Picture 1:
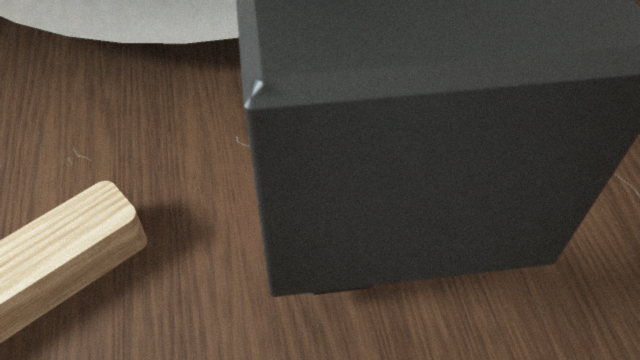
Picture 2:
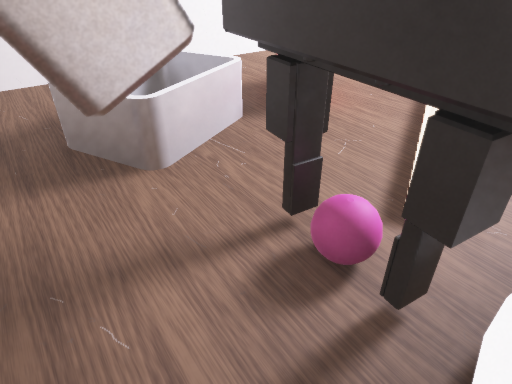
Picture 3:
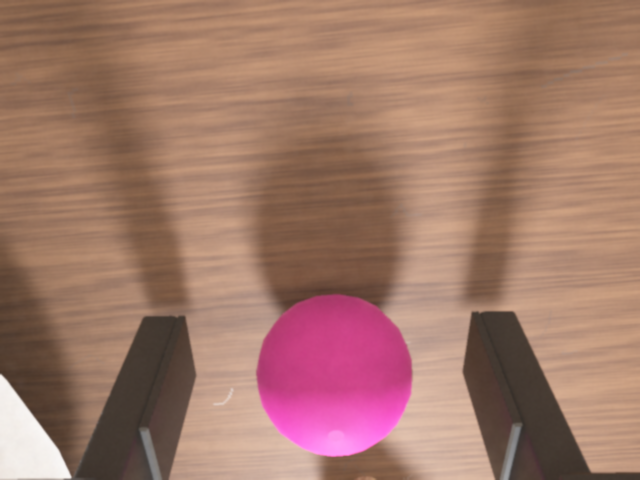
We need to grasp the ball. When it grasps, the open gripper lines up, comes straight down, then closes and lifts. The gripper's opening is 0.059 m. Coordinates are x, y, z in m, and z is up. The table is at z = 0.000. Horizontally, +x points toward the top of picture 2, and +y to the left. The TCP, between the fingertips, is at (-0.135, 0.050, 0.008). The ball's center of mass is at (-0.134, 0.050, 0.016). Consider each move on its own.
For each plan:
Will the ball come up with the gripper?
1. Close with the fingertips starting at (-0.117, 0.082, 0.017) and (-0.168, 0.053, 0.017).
No
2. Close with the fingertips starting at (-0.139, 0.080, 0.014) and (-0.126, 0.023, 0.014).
Yes
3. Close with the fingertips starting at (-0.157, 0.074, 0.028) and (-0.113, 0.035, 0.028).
No
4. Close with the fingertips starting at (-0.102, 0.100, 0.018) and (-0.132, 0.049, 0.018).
No
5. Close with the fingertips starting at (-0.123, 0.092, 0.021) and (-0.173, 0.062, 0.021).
No
